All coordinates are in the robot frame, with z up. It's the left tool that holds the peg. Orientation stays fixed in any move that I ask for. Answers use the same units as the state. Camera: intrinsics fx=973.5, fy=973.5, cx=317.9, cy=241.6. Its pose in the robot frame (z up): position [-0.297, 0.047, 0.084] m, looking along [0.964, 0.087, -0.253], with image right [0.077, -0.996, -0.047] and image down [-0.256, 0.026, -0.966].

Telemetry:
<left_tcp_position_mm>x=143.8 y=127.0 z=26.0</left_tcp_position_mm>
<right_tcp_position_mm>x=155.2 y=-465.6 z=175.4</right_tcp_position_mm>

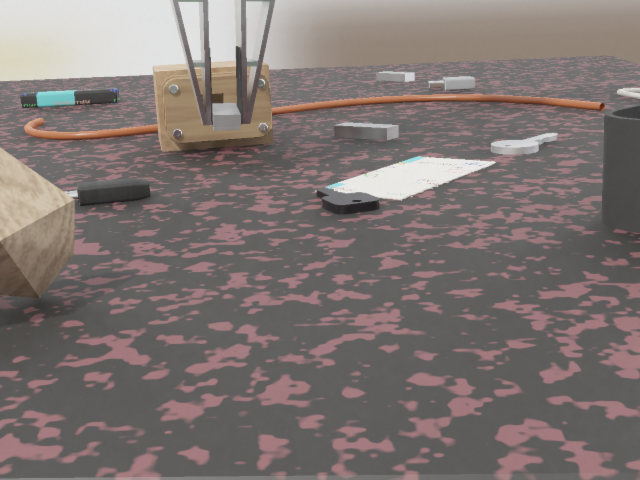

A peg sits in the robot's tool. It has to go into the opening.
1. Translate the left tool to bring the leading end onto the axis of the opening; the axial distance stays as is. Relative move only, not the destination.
x=0.0 y=0.0 z=-1.0
